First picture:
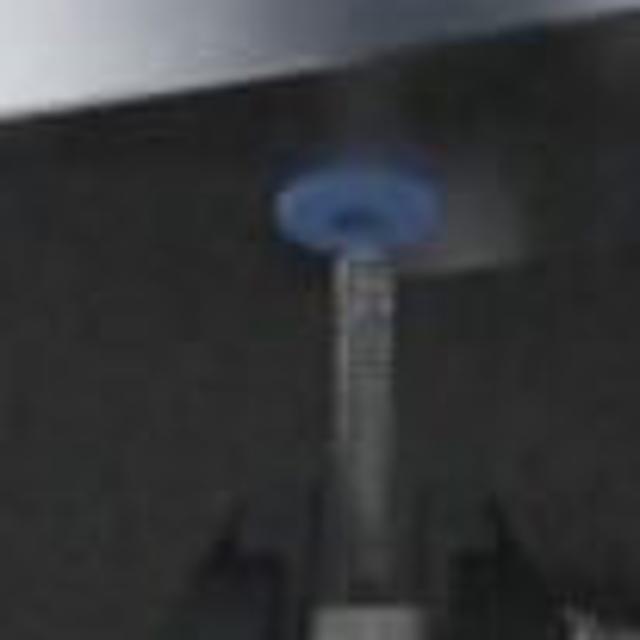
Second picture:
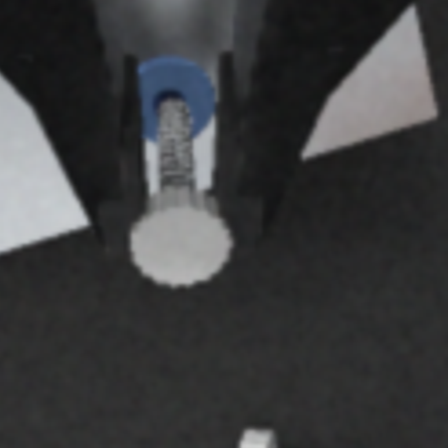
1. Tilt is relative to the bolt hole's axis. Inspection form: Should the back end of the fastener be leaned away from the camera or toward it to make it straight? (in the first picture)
The back end should be leaned 5° toward the camera.

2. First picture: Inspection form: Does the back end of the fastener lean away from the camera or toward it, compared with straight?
The back end leans 5° away from the camera.
